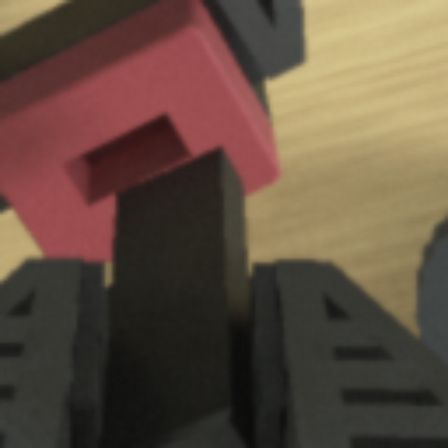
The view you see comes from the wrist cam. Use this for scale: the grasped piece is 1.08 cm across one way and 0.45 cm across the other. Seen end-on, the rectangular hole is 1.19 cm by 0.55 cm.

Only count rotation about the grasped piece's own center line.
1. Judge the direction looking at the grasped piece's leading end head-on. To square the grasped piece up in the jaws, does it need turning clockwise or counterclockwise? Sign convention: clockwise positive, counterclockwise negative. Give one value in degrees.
-29
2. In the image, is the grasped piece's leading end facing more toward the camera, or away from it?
away
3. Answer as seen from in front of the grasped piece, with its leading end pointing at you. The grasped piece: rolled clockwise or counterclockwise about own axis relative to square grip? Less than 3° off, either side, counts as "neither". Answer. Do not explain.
clockwise
